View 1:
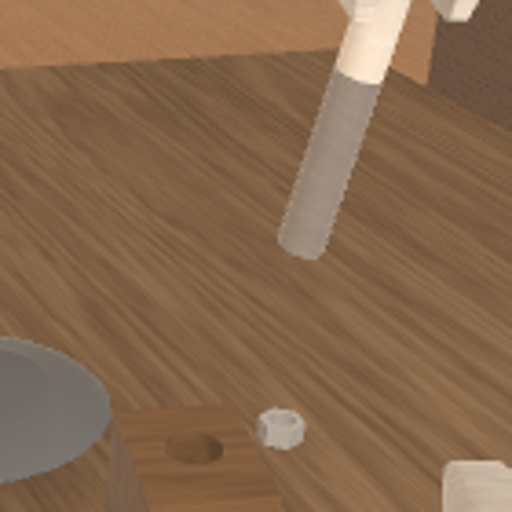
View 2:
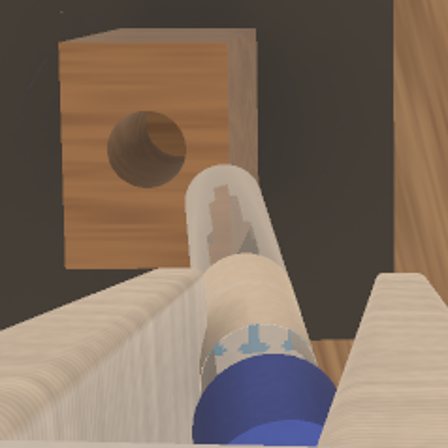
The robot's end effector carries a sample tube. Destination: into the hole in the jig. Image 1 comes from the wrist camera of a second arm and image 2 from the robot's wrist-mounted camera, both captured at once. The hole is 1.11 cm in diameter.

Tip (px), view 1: (299, 248)
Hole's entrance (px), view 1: (193, 448)
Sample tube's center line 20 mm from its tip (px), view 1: (333, 146)
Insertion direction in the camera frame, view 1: [-0.13, 0.91, 0.39]
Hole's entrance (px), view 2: (146, 149)
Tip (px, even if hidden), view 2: (223, 199)
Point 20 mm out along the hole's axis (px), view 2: (118, 172)
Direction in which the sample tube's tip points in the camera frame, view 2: [-0.22, -0.18, 0.96]
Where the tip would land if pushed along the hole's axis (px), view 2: (256, 148)
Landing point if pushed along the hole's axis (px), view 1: (274, 442)

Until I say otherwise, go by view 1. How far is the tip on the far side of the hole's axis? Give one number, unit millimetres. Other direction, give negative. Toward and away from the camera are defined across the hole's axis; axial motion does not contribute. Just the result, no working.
5

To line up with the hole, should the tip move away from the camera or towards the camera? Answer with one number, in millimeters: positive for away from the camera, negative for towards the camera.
-5

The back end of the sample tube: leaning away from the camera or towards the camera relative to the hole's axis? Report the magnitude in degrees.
1° towards
